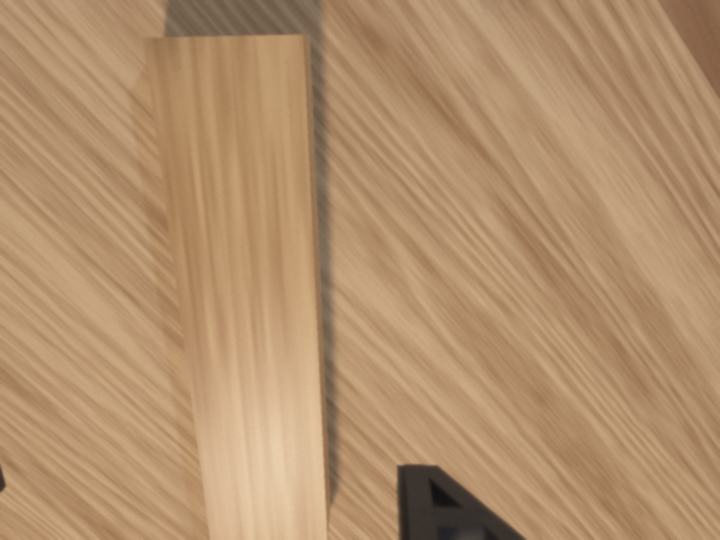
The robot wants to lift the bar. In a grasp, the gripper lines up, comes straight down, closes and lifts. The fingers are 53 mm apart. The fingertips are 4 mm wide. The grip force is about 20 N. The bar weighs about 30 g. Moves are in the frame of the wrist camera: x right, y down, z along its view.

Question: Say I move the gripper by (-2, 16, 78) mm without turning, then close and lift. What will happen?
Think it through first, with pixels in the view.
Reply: Open fingertips: (168, 435) and (370, 437)
Their height above the table: 6 mm
Way in: clear.
The fingers overlap it by 6 mm from their tips.
Width at the pads: 31 mm
Once gripped, the pads press on it head-on.
Weight: about 30 g
Center of mass: (254, 317), 34 mm horizontally from the middle of where it's gripped
The pads can hold that.
Answer: It's held firmly, and lifts cleanly.
